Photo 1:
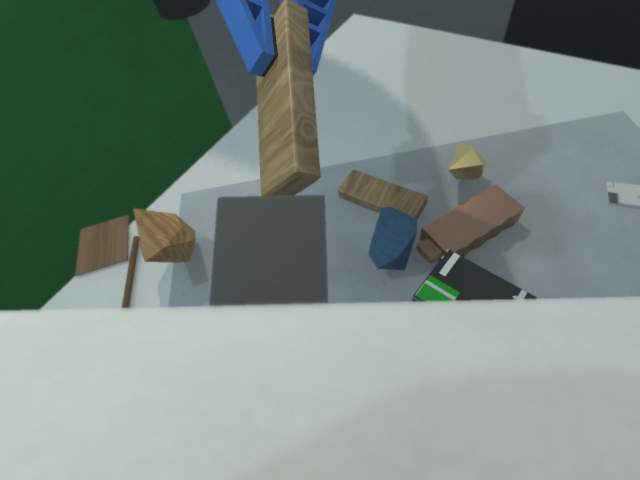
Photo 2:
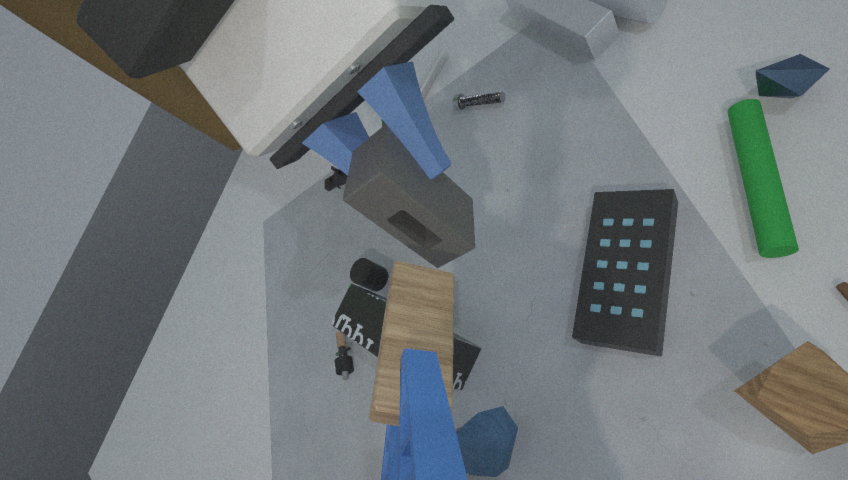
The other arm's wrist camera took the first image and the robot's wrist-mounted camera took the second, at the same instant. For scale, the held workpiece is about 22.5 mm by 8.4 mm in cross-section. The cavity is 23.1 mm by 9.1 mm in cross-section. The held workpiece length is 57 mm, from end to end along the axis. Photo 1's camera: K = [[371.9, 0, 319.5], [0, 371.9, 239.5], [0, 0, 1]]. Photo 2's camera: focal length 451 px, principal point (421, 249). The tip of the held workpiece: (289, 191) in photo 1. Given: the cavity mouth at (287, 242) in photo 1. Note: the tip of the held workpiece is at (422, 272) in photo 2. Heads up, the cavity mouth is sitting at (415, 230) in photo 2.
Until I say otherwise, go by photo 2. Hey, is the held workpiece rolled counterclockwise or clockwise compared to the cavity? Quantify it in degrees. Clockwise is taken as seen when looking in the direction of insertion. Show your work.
Across its tip, its midline runs from (395, 266) to (449, 278)
Matched to the cavity, that would run from (403, 257) to (440, 287)
So it's rolled about 33° counterclockwise
=> Counterclockwise, 33 deg
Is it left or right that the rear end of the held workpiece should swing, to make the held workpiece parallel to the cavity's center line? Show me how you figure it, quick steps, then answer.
Tip at (422, 272)
30 mm back along its center line: (416, 340)
If it were straight, that would be at (419, 346)
The difference has a component of 3.1 px left
At about 3.1 px/mm, that's 3.1 / 3.1 = 1.0 mm
Its rear end leans asin(1.0 / 30) = 2° that way, so its tip points right
=> Right
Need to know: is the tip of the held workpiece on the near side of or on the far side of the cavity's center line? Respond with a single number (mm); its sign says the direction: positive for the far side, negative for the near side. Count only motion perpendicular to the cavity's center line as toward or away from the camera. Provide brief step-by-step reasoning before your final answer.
Photo 2: tip at (422, 272), cavity at (415, 230)
Photo 1: tip at (289, 191), cavity at (287, 242)
Let g be the gap along the axis, d the offset away from photo 2's camera, and s the offset to the right in photo 2
s ≈ 3.6 mm
In photo 2 it looks 15.4 mm out along the axis: 0.73 g + 0.68 d - 0.01 s = 15.4
In photo 1 it looks 15.1 mm out along the axis: 0.95 g - 0.21 d - 0.24 s = 15.1
Solving: g = 17.6 mm, d = 3.8 mm
=> +3.8
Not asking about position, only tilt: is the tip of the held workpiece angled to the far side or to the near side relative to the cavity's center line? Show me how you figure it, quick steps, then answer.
Tip at (422, 272)
30 mm back along its center line: (416, 340)
If it were straight, that would be at (419, 346)
The difference has a component of 4.8 px to the near side
At about 1.52 px/mm, that's 4.8 / 1.52 = 3.2 mm
Its rear end leans asin(3.2 / 30) = 6° that way, so its tip points to the far side
=> Far side
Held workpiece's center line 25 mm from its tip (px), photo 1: (284, 114)
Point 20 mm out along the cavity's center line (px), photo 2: (412, 271)
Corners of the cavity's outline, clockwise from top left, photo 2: (385, 220), (402, 208), (443, 240), (426, 250)
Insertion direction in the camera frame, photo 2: [0.04, -0.76, 0.65]
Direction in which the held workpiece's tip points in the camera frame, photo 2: [0.06, -0.69, 0.73]
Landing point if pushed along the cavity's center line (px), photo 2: (424, 237)
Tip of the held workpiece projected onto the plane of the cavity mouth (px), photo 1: (289, 248)
